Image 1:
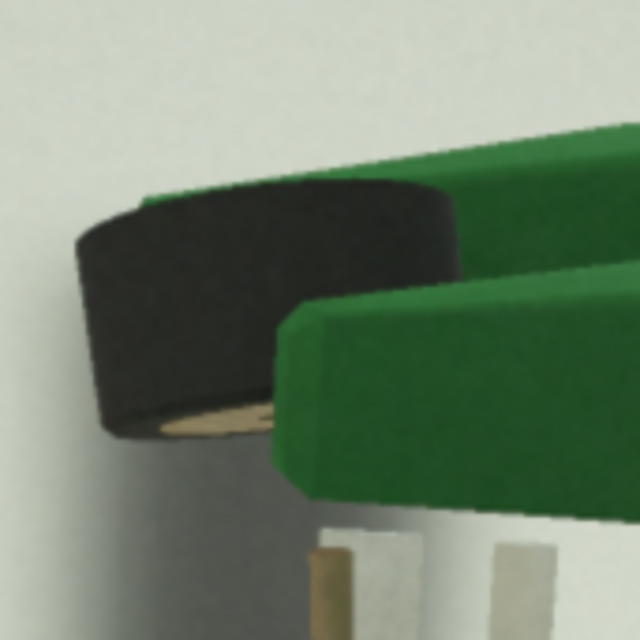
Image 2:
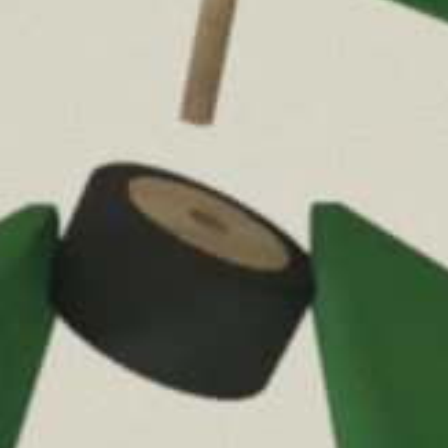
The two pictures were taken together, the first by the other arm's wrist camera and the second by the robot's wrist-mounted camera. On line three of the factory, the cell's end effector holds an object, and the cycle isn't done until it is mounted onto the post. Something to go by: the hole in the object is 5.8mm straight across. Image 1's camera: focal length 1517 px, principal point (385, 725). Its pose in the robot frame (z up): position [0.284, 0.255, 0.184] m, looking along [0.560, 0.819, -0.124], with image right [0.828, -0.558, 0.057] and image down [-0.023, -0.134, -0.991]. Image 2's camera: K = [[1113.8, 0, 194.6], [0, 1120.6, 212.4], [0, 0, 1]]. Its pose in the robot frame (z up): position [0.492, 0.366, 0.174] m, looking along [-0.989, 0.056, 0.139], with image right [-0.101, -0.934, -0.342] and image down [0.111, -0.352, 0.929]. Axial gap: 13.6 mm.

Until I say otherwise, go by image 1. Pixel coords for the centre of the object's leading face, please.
(290, 415)
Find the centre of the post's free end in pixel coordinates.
(331, 551)
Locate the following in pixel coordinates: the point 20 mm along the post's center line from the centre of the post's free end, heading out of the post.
(326, 333)
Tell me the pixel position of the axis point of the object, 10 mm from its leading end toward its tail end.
(274, 298)
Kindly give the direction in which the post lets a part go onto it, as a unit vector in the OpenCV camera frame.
[0.01, 0.94, 0.33]
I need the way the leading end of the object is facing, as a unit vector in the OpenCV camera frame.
[0.12, 0.99, 0.12]
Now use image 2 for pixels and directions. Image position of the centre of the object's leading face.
(209, 221)
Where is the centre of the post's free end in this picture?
(195, 121)
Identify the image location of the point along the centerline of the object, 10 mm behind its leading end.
(176, 287)
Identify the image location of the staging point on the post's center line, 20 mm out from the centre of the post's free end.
(165, 276)
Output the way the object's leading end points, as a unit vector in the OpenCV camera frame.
[0.42, -0.86, -0.29]
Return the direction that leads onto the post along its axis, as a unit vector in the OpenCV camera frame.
[0.19, -0.94, -0.30]
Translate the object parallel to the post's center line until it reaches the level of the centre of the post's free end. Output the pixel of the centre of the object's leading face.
(230, 117)
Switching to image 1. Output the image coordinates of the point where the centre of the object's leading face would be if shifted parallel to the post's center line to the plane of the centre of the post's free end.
(294, 567)
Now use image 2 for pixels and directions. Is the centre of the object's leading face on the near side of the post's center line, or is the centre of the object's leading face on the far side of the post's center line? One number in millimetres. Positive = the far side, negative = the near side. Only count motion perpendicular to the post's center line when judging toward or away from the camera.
5.7
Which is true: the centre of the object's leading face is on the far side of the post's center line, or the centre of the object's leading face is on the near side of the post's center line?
Far side
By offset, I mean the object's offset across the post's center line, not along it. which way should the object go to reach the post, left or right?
left
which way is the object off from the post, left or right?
right
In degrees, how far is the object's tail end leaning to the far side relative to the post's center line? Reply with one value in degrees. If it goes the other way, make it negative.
0
